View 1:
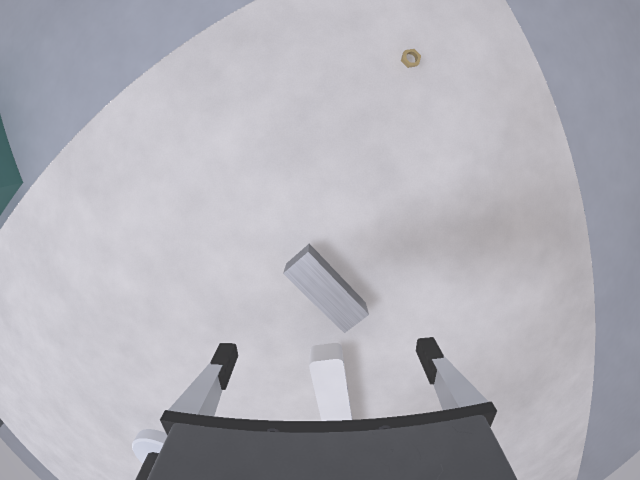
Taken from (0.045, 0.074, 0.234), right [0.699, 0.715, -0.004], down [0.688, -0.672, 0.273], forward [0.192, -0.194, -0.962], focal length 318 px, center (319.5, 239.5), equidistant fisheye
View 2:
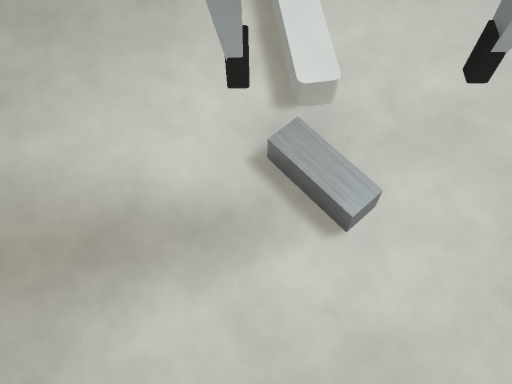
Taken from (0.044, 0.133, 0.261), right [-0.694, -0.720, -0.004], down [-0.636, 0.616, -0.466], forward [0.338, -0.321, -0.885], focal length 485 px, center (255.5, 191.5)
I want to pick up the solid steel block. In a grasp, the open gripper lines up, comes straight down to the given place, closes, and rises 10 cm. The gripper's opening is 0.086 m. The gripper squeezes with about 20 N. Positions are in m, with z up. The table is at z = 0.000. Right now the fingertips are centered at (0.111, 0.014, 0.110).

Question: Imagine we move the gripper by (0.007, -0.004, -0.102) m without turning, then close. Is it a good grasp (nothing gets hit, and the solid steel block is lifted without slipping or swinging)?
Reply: Yes

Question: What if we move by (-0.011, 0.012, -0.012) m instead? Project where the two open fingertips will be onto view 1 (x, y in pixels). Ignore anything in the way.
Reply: (242, 309) and (416, 304)

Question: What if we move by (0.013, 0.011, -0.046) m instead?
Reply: (282, 310) and (422, 304)

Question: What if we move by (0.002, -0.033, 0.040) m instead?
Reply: (180, 438) and (378, 445)

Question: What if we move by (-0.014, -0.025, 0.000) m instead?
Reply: (188, 358) and (358, 360)
